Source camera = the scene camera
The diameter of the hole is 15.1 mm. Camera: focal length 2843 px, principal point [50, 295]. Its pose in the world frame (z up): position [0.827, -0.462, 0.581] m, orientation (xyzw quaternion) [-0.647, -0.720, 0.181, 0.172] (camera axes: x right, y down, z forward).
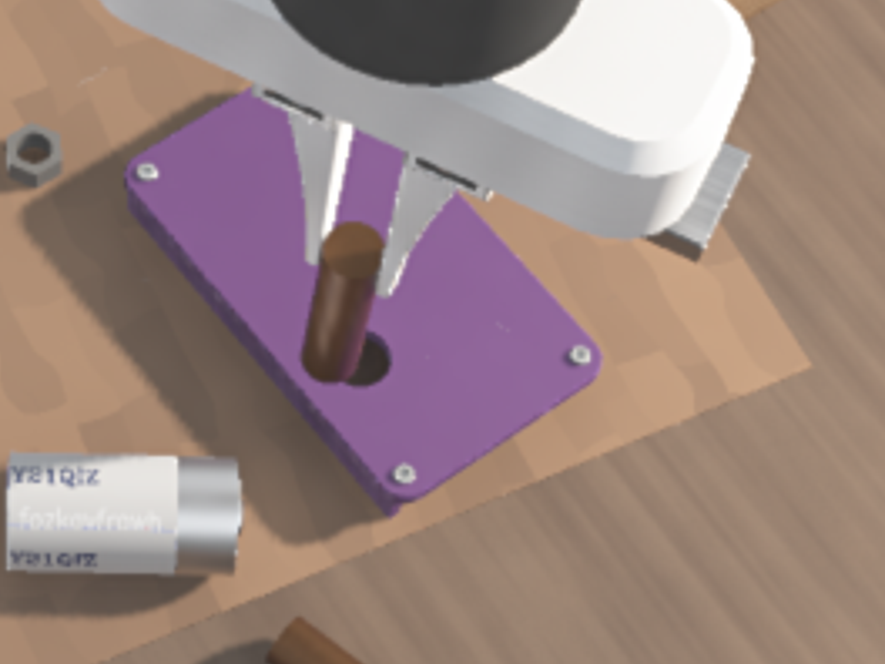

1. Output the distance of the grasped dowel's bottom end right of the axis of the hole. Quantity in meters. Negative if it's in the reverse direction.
-0.0063

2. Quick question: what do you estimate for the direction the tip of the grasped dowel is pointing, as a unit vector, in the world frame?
[-0.12, 0.01, -0.99]

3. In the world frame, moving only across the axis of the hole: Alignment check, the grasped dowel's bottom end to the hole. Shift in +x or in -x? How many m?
-x, 0.0132 m

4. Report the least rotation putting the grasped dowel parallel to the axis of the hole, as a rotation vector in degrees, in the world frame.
[-1, -7, 0]

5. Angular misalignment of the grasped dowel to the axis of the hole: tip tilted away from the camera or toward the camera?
Away

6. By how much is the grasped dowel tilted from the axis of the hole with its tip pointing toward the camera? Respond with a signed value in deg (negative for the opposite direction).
-7

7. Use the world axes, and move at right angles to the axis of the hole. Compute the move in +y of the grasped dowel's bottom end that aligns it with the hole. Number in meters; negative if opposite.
0.0082

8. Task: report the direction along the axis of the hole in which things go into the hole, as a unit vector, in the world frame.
[0.00, 0.00, -1.00]

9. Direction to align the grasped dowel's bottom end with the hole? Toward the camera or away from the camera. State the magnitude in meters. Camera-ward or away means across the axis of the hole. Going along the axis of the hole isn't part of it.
Away, 0.0142 m

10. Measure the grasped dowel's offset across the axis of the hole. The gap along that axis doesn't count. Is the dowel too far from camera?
No

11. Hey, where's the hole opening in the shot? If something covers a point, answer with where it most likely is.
[358, 357]

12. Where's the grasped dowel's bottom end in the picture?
[329, 357]

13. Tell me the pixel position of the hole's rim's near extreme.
[352, 386]

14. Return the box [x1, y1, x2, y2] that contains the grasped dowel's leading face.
[300, 330, 358, 384]

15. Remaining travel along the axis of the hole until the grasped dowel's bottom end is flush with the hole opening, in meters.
0.0234 m

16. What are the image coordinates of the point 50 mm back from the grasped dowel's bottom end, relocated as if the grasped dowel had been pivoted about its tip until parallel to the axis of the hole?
[354, 241]

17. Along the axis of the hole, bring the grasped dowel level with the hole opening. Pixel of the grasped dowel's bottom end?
[318, 406]
